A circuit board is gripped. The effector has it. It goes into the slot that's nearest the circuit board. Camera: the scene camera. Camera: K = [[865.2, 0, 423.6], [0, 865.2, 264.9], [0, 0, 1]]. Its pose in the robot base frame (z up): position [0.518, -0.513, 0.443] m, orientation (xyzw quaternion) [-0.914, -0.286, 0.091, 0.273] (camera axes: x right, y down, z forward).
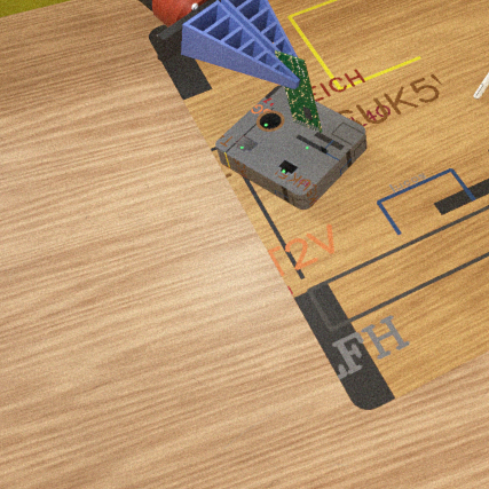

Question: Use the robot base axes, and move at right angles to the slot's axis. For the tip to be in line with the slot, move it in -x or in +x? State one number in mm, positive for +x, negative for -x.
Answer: 3.8

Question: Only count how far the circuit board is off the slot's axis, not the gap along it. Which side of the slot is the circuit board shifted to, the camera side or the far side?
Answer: The far side, 4.7 mm.

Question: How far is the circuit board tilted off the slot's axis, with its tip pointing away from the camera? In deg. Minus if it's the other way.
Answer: -10.4

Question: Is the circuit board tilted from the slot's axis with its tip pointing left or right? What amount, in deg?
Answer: 3.7° right

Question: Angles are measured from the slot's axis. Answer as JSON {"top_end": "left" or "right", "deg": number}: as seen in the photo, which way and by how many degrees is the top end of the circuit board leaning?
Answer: {"top_end": "left", "deg": 3.7}

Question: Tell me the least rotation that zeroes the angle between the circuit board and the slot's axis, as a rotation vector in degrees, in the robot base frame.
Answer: [4, 10, 0]

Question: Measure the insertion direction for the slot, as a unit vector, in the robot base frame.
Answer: [0.00, 0.00, -1.00]

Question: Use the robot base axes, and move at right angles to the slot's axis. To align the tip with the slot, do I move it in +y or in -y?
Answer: -y

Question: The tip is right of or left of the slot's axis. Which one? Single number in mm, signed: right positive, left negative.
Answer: -0.5

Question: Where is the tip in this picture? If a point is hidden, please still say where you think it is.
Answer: (308, 127)

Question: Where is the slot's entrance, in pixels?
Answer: (311, 143)

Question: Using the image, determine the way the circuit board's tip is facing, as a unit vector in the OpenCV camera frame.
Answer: [0.11, 0.68, 0.73]

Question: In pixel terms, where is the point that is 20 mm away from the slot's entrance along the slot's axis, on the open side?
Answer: (308, 124)

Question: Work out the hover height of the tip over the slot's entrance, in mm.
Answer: 12.4

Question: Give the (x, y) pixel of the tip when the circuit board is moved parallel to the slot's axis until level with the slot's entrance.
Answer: (310, 139)

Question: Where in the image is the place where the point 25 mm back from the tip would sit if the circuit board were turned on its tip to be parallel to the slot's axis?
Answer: (303, 101)
